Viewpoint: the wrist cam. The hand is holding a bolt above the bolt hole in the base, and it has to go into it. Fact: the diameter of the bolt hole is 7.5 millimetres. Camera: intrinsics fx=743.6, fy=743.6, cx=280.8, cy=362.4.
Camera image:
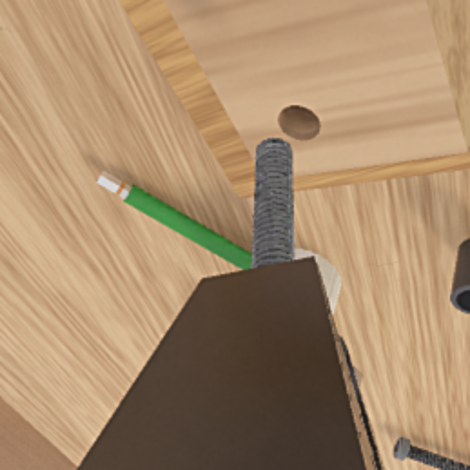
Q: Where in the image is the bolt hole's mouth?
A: (299, 123)
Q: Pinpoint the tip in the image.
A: (274, 152)
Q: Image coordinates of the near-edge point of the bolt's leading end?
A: (278, 136)
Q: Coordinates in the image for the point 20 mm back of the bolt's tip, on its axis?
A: (273, 243)
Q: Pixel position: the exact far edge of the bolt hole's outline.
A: (293, 138)
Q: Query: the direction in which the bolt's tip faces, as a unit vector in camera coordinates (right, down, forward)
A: [0.00, -0.81, 0.59]
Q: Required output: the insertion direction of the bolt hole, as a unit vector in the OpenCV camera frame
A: [0.24, -0.84, 0.48]
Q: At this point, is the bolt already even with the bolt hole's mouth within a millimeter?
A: No
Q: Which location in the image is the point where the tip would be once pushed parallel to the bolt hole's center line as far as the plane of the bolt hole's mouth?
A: (292, 100)
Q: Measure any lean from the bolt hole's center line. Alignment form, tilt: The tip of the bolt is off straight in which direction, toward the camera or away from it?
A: The tip is off straight by 10° away from the camera.
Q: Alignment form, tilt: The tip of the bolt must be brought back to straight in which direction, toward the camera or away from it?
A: The tip must be brought back 10° toward the camera.
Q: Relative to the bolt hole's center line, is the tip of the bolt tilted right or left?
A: Left
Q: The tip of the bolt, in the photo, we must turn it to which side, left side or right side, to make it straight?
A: right
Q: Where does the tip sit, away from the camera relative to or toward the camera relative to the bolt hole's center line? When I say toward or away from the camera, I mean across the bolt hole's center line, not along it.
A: Toward
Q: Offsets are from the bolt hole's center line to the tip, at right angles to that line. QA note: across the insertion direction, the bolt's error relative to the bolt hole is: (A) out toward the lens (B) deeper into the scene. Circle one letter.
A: A
